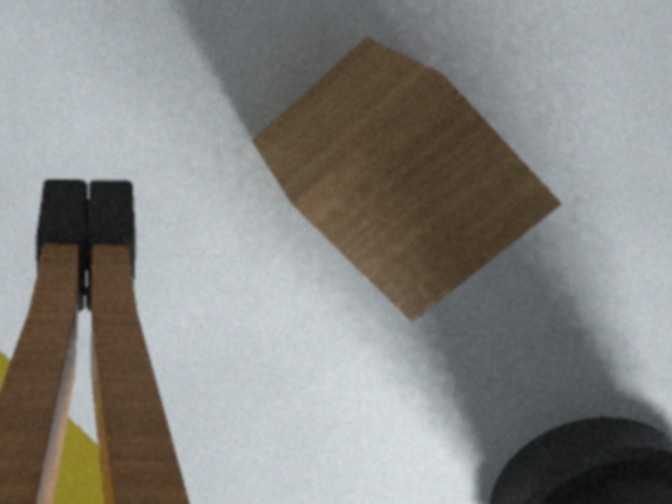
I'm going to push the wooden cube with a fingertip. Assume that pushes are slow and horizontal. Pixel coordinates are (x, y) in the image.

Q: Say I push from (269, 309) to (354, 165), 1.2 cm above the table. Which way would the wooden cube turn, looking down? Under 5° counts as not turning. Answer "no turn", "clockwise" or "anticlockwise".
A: no turn
